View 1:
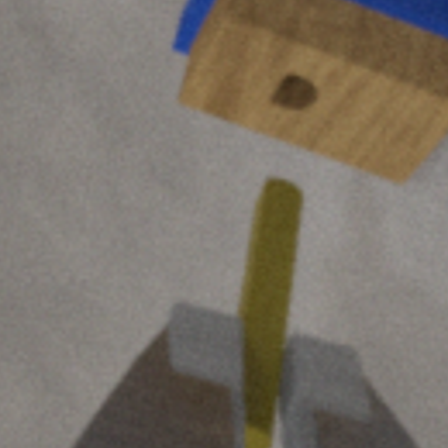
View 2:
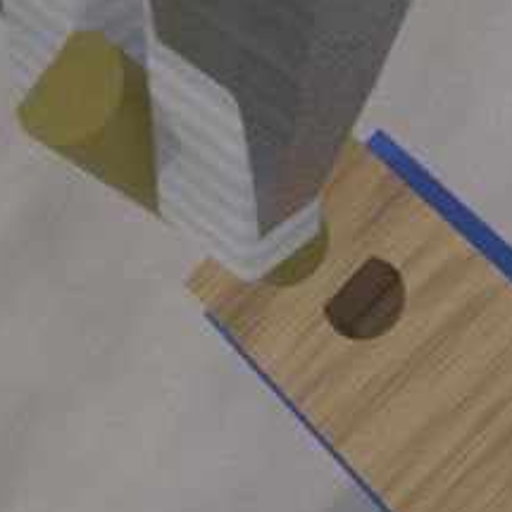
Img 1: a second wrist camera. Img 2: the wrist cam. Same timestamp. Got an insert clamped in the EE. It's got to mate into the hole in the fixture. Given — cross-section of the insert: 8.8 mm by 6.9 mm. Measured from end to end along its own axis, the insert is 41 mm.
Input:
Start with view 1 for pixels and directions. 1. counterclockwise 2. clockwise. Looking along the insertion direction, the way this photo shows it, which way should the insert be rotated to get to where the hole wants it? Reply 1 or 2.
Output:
2

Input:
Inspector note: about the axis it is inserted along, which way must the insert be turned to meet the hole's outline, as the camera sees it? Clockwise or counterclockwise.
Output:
clockwise
